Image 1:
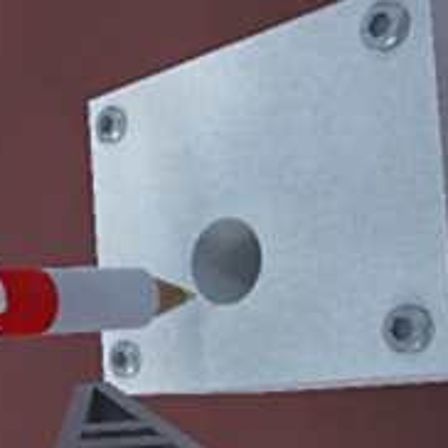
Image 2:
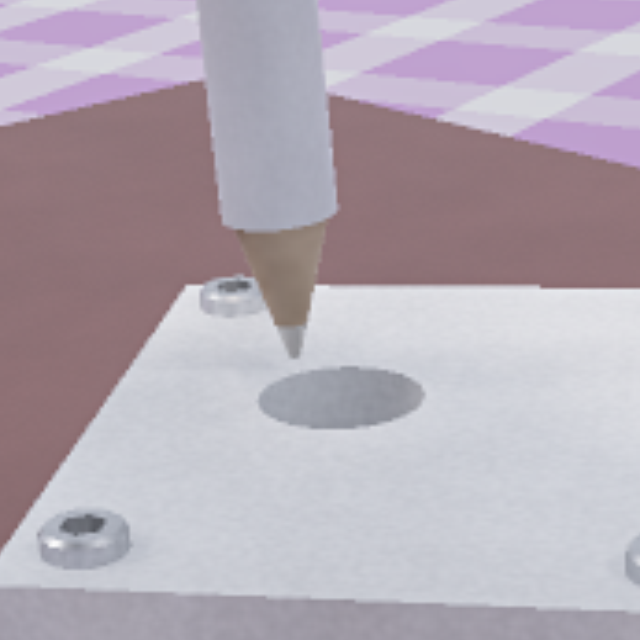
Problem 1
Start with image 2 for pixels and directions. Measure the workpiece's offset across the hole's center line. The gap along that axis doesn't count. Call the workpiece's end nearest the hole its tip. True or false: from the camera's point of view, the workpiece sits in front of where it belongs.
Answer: False
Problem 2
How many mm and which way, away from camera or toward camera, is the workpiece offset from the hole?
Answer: 6 mm away from the camera.
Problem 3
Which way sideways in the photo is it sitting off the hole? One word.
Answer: left
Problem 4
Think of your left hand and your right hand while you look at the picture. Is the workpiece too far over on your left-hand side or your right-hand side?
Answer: It's too far over on the left-hand side.
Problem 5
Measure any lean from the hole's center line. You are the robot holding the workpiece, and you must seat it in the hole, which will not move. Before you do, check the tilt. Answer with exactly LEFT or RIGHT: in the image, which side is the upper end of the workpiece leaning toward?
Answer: LEFT
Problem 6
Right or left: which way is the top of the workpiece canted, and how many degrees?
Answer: Left, 2.8 degrees
